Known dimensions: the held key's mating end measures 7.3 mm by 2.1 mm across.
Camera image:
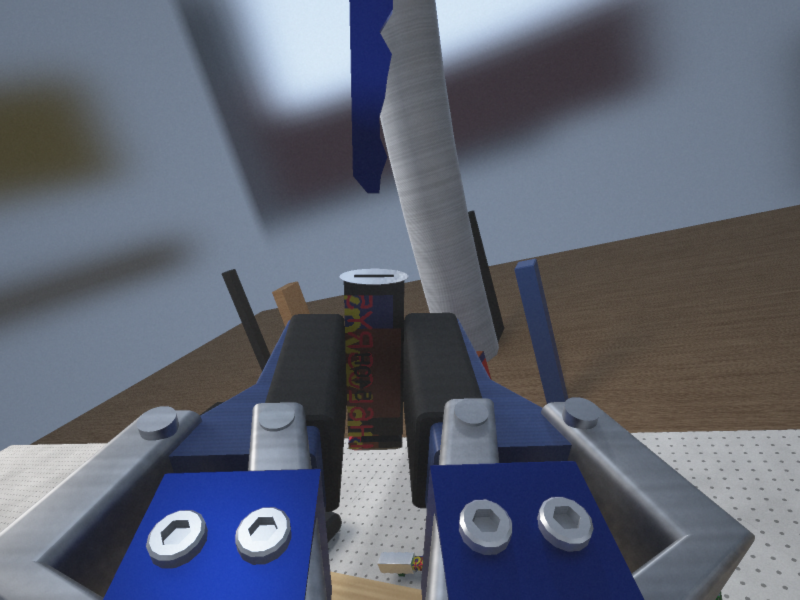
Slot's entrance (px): x=374, y=276
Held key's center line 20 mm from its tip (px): x=372, y=73
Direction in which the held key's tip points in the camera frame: [-0.01, 0.96, 0.28]
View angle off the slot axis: 77°
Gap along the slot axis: 15.7 mm
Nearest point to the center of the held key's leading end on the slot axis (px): x=373, y=193
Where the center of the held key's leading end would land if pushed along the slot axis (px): x=374, y=276
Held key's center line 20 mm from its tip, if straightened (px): x=372, y=73
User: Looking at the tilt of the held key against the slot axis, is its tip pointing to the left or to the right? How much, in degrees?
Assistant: 0°
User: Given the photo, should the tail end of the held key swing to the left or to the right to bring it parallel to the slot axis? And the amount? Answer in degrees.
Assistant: 0°
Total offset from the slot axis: 0.0 mm
